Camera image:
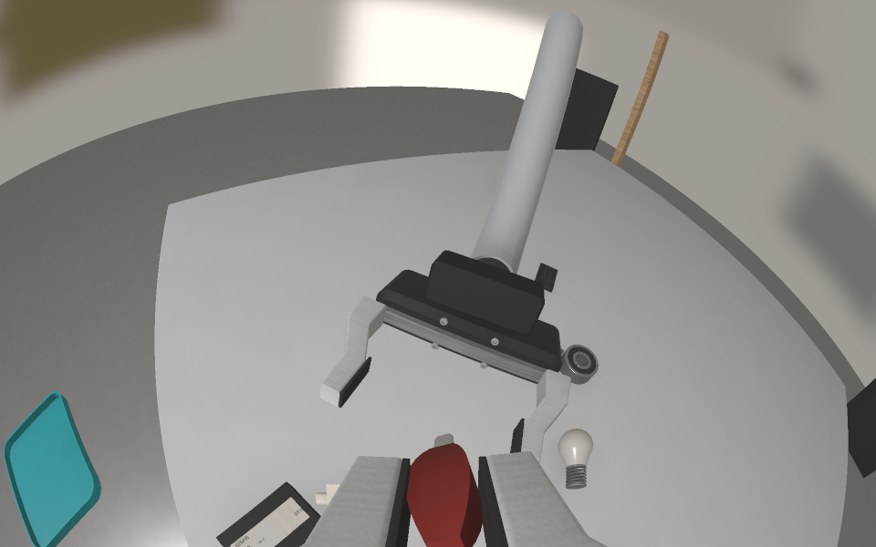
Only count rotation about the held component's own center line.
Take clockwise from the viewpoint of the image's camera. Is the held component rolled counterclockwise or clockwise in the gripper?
counterclockwise

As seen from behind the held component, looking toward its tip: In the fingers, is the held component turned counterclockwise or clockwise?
counterclockwise
